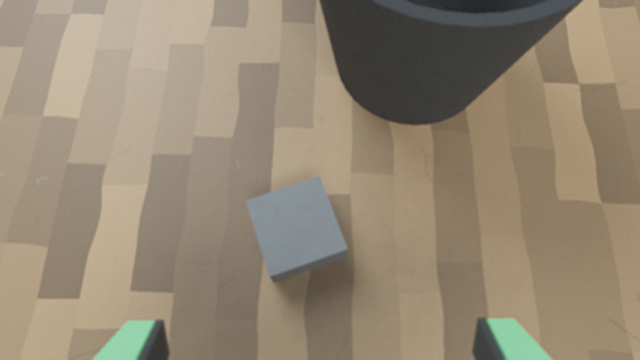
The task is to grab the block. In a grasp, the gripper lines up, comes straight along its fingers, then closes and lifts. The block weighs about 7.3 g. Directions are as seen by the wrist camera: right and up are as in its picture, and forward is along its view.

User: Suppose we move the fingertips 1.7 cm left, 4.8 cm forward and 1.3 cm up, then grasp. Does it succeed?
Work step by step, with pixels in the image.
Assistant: Open fingertips: (163, 246) and (371, 244)
Their height above the table: 0.7 cm
Way in: clear.
The fingers overlap it by 1.2 cm from their tips.
Width at the pads: 2.5 cm
Once gripped, the pads press on it head-on.
Weight: about 7.3 g
Center of mass: (296, 229)
The pads can hold that.
Answer: Yes.

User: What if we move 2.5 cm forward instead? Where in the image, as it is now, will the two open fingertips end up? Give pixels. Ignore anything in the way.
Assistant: (198, 304) and (443, 303)
